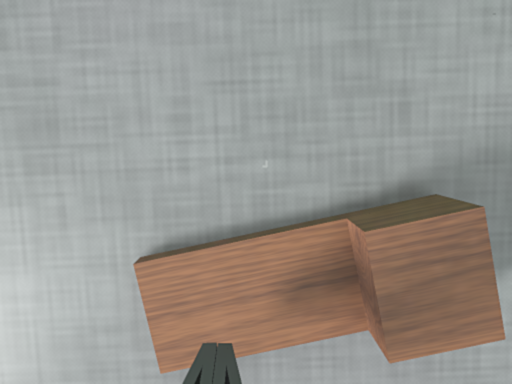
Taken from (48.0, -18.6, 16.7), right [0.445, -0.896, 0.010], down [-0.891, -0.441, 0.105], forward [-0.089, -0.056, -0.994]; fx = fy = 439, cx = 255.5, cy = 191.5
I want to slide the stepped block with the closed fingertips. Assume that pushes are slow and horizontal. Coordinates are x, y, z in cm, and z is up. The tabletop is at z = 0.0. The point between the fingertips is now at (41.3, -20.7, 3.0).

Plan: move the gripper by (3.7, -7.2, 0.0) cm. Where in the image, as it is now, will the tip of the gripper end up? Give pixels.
(465, 352)

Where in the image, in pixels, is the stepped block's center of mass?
(350, 279)

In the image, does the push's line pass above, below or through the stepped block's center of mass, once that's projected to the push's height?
Below it

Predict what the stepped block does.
It slides, and turns counterclockwise by about 30° (seen from above).
